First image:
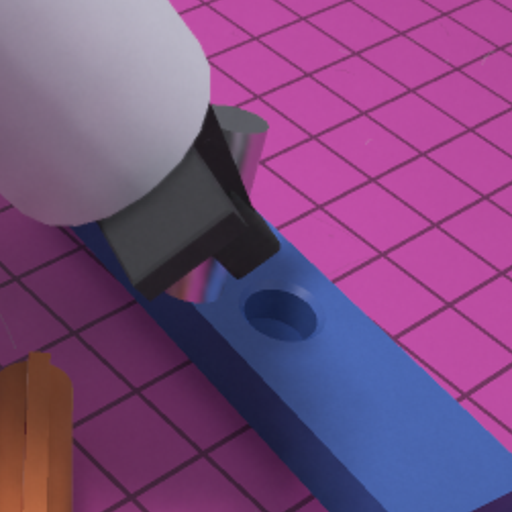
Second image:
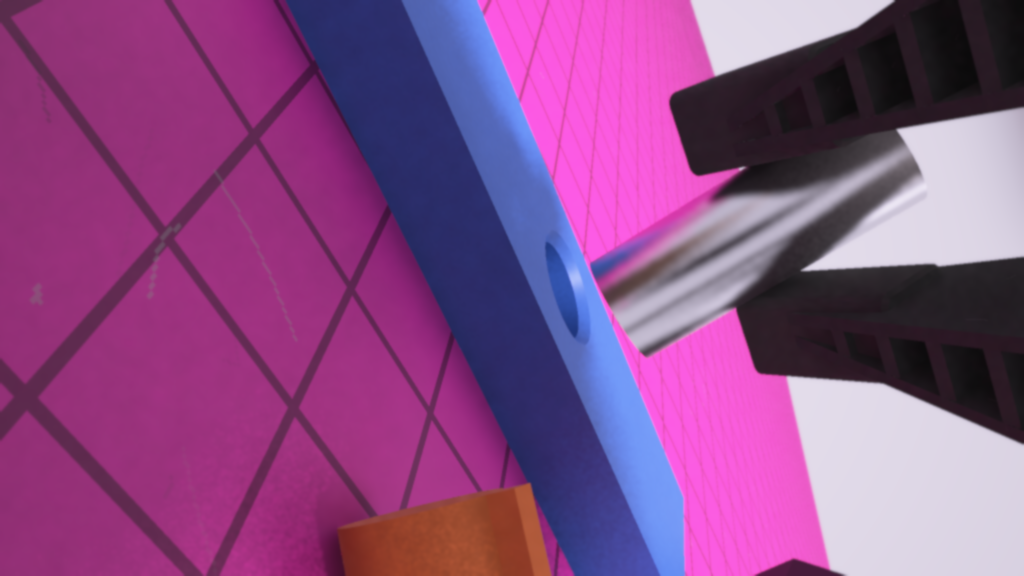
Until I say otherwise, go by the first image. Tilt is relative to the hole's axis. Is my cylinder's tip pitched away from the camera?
No.
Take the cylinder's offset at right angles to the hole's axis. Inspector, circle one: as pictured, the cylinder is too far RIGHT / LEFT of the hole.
Left
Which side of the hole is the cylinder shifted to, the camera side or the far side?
The camera side, 14.9 mm.
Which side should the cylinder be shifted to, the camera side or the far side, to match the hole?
The far side, 14.9 mm.
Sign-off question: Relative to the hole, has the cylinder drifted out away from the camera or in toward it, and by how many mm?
In toward the camera, 14.9 mm
